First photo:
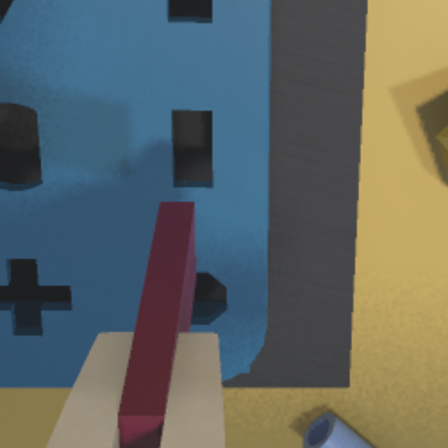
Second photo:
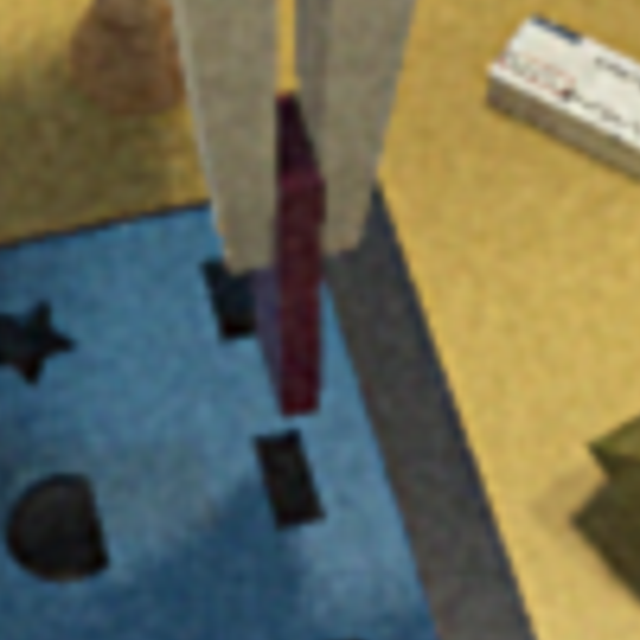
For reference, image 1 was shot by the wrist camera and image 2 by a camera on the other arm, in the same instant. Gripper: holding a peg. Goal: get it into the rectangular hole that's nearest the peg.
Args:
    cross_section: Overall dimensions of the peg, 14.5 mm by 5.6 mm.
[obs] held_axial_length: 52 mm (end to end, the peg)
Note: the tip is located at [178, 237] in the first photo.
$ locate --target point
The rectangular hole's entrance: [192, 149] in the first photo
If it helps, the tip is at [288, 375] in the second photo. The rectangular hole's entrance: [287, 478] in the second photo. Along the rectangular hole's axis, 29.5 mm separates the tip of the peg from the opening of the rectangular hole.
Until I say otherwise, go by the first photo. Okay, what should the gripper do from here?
It's lined up and straight, so push it straight in.
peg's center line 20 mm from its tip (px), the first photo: [167, 310]
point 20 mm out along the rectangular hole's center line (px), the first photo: [183, 204]
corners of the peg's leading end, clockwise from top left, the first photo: [165, 202], [190, 203], [192, 270], [167, 270]
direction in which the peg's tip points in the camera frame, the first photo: [-0.04, -0.40, 0.92]
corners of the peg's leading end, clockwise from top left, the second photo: [261, 339], [291, 333], [314, 411], [284, 417]
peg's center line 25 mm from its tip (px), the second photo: [287, 269]
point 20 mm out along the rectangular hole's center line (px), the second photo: [287, 408]
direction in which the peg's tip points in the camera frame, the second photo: [-0.03, 0.53, 0.84]
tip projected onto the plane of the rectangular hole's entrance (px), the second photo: [288, 482]
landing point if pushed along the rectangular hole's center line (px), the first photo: [192, 152]
